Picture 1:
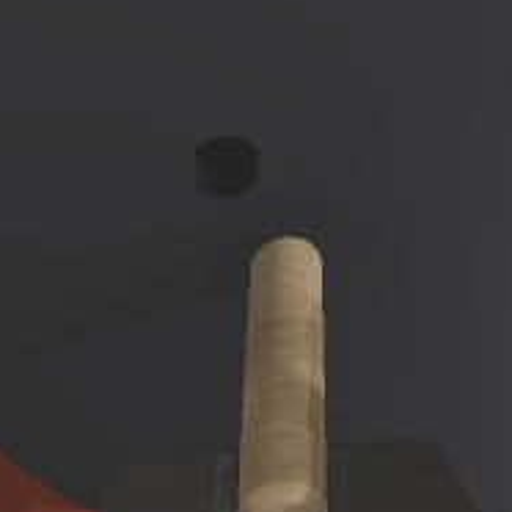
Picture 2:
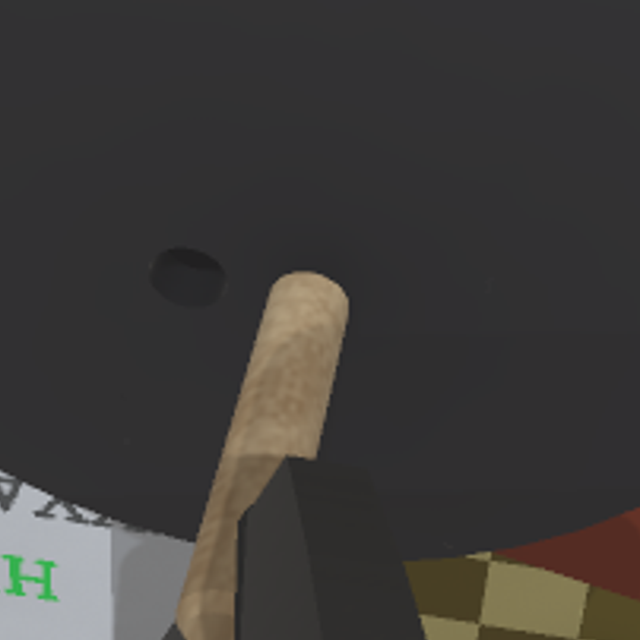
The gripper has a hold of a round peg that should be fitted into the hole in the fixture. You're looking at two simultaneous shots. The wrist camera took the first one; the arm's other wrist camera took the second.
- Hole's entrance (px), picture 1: (226, 167)
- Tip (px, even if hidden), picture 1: (286, 260)
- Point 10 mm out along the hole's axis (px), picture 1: (219, 233)
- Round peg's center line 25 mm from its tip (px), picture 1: (283, 461)
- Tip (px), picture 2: (311, 294)
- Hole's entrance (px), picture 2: (188, 278)
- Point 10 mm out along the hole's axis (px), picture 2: (157, 366)
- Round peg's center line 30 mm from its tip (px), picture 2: (226, 618)
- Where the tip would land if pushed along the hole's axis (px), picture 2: (315, 278)
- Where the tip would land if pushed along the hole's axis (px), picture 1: (286, 248)
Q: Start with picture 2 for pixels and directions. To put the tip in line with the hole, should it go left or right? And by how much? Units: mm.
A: Left, 12 mm
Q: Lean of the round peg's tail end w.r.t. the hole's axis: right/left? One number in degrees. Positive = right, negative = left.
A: -1
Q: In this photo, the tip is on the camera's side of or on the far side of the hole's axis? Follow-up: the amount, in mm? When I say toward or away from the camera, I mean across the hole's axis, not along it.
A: Camera's side, 5 mm
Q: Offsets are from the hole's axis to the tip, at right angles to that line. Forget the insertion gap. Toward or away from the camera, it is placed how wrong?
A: Too much toward the camera
